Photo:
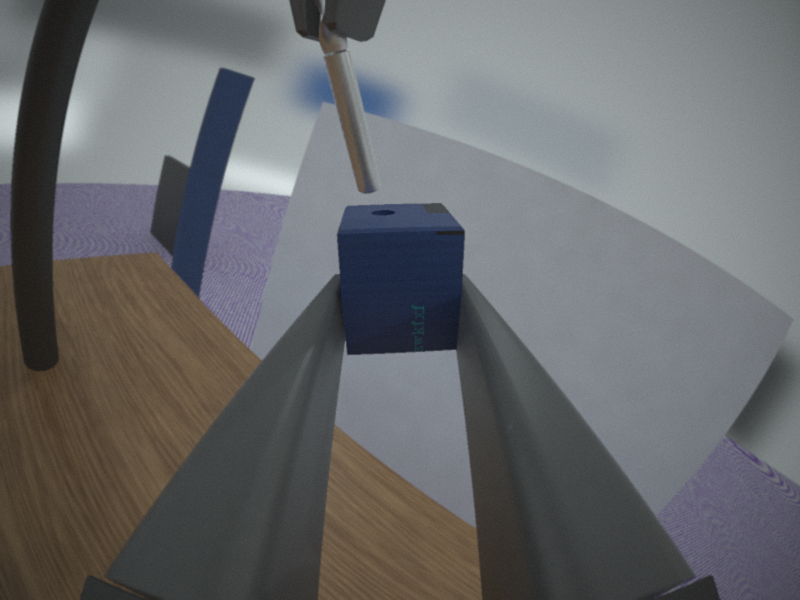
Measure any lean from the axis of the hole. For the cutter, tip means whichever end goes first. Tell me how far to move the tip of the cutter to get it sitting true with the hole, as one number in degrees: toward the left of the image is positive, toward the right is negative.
11°

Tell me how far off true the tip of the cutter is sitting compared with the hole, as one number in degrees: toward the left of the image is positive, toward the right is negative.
-11°

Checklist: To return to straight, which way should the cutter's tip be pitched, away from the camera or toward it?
The tip should be pitched 14° toward the camera.

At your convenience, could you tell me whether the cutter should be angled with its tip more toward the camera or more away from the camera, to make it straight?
Toward

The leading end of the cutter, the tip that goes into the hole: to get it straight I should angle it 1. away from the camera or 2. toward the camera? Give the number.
2

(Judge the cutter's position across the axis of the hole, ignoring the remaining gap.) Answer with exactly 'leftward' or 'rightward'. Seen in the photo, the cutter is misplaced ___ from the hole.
leftward

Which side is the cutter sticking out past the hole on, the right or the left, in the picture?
left

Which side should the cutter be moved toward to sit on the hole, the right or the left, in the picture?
right
